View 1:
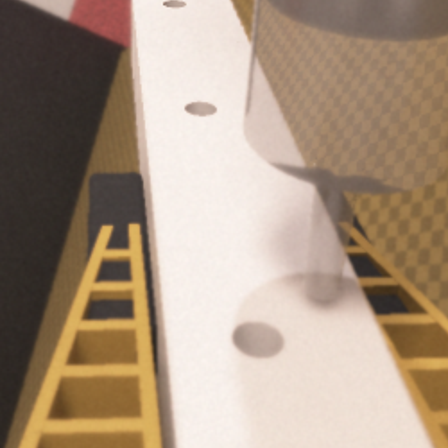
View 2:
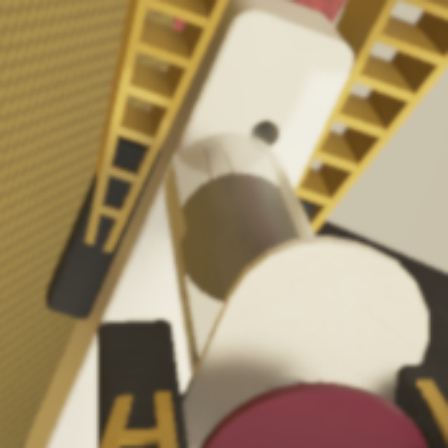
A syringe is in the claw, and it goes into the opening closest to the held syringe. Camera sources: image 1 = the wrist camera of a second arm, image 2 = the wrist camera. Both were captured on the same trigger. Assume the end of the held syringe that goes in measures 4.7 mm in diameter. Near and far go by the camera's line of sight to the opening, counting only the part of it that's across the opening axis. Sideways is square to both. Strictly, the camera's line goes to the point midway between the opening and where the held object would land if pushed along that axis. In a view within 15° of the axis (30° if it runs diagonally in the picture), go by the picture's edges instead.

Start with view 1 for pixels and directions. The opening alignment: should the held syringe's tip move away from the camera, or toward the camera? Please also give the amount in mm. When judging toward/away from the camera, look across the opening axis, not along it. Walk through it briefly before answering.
View 1: tip at (320, 288), opening at (257, 339)
View 2: tip at (215, 150), opening at (265, 134)
Let g be the gap along the axis, d the offset away from view 1's camera, and s the offset to the right in view 1
s ≈ 5.9 mm
In view 1 it looks 5.9 mm out along the axis: 0.76 g + 0.65 d - 0.03 s = 5.9
In view 2 it looks -8.9 mm across the axis (right is positive): -0.87 d - 0.49 s = -8.9
Solving: g = 2.1 mm, d = 6.9 mm
Answer: toward, 6.9 mm

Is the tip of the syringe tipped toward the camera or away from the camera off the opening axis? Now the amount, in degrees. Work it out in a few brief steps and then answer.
If it were straight, the syringe would be seen about 53° from end-on
It's seen about 52° from end-on
Its rear end leans 53 - 52 = 1° toward the camera, so its tip points away from the camera
Answer: away, 1°

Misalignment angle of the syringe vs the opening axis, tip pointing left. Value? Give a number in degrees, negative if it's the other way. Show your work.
Tip at (320, 288)
30 mm back along its center line: (359, 26)
If it were straight, that would be at (344, 23)
The difference has a component of 14.3 px right
At about 11.03 px/mm, that's 14.3 / 11.03 = 1.3 mm
Its rear end leans asin(1.3 / 30) = 2° that way, so its tip points left
Answer: 2

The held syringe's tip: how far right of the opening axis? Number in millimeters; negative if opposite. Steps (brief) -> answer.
Tip at (320, 288), opening at (257, 339)
Gap along the axis ≈ 2.1 mm
Pushed straight in, it lands at (319, 304)
Its miss has a component of 58.4 px right
Scale that way ≈ 9.9 px/mm
Offset = 58.4 / 9.9 = 5.9 mm
Answer: 5.9
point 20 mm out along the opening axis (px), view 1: (269, 164)
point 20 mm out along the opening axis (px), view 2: (286, 182)
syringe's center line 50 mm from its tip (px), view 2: (253, 286)
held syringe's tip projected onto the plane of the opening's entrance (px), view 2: (213, 146)

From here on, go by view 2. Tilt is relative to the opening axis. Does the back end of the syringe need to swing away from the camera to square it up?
Yes

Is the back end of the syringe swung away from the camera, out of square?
No
